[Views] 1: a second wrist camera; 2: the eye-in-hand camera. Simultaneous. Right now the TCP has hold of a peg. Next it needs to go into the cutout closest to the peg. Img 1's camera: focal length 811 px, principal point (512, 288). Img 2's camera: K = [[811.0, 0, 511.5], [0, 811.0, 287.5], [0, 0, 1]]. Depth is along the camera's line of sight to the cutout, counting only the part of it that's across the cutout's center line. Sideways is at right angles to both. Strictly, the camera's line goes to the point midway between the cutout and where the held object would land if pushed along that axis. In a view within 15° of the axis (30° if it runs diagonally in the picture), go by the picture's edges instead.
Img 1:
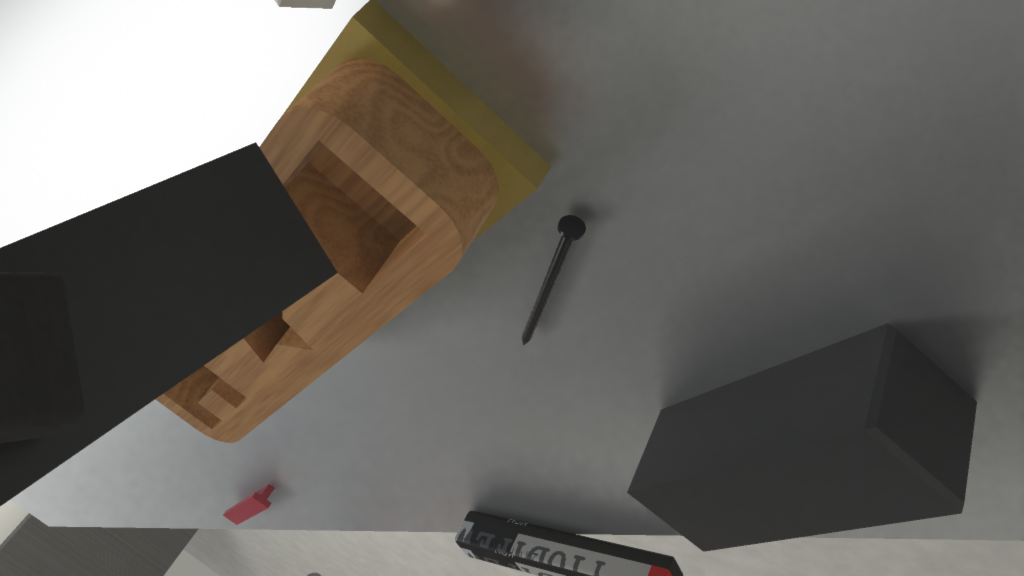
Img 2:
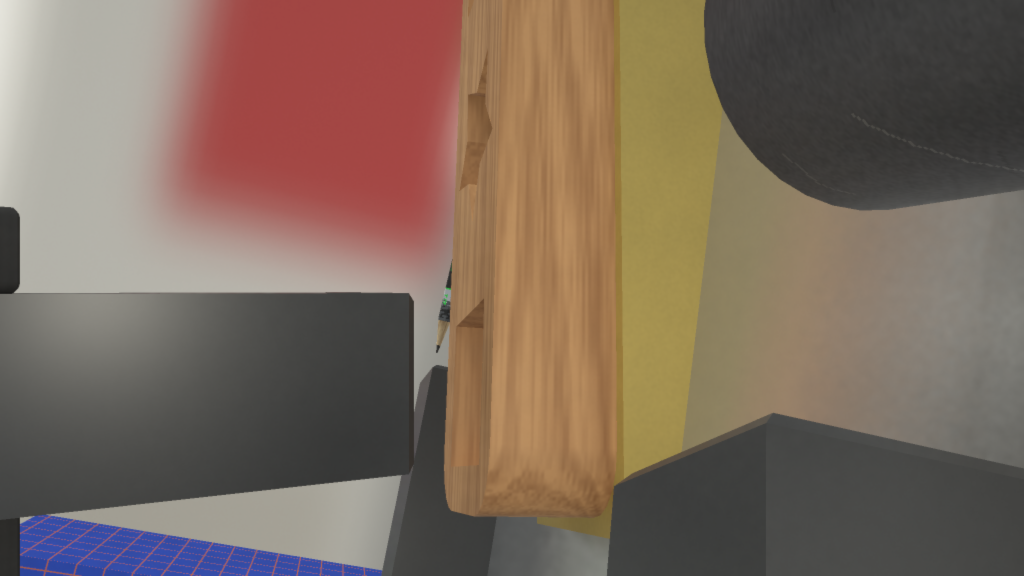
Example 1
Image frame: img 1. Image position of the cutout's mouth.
(342, 222)
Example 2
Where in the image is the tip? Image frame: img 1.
(258, 232)
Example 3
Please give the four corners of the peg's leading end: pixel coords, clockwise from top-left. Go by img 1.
(186, 200), (260, 149), (333, 266), (255, 306)
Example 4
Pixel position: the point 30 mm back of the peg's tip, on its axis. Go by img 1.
(122, 307)
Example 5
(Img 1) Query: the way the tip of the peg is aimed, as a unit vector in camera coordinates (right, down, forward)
[0.42, -0.42, 0.81]
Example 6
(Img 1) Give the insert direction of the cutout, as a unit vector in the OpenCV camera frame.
[0.34, -0.64, 0.69]
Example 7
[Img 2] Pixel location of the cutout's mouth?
(466, 388)
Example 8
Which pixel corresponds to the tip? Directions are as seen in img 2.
(387, 374)
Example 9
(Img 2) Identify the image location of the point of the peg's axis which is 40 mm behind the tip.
(95, 389)
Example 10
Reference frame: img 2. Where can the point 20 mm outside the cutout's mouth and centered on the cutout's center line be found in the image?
(346, 382)
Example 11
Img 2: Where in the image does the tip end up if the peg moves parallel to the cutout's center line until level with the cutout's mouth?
(478, 379)
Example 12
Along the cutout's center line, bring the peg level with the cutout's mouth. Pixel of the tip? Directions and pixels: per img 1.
(299, 188)
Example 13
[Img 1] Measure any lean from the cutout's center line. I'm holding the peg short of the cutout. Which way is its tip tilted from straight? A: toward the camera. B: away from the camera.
B
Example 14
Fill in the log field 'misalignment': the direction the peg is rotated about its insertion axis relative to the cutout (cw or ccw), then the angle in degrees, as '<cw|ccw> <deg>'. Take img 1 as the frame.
cw 12
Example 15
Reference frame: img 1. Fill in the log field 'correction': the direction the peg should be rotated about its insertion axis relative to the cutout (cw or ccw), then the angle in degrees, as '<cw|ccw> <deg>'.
ccw 12
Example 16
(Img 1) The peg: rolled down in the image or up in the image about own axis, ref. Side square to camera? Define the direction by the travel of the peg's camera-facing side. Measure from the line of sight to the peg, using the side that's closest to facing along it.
up
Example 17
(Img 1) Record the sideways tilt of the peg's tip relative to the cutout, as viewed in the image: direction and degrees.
Right, 13°
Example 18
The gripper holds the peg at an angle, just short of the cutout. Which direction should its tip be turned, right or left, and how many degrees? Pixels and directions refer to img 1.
Left, 13 degrees
